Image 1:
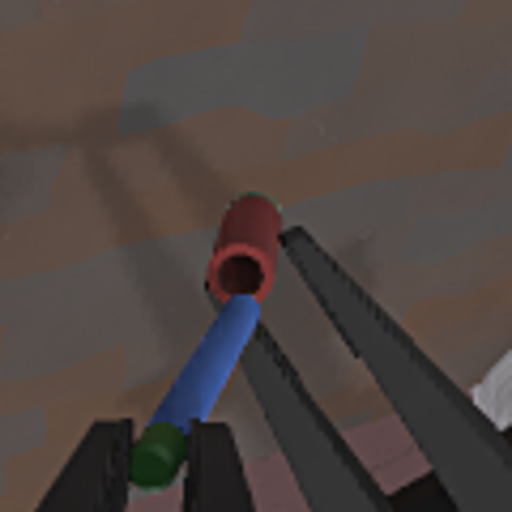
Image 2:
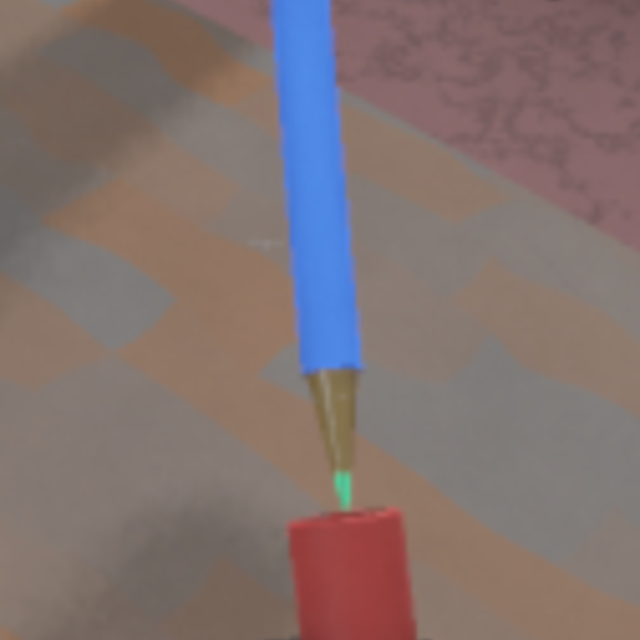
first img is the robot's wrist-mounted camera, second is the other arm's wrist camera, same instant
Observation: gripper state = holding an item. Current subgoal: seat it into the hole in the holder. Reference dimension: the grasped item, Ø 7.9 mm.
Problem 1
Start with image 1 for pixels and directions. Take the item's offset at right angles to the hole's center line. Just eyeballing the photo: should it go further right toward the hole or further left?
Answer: It should go further left.
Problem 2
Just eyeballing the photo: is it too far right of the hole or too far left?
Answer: It's too far right.
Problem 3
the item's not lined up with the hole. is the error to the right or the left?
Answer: to the right
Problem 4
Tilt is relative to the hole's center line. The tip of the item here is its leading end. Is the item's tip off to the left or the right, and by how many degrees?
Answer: The right, 5°
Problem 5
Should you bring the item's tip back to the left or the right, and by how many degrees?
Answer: The left, 5°
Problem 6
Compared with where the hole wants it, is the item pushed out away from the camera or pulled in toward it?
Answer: Pushed out
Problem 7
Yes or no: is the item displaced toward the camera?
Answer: No
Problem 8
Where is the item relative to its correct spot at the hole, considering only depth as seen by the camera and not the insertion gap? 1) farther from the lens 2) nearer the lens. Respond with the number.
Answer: 1
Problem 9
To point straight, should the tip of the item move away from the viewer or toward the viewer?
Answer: toward
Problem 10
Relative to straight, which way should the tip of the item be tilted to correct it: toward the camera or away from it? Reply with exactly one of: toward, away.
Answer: toward
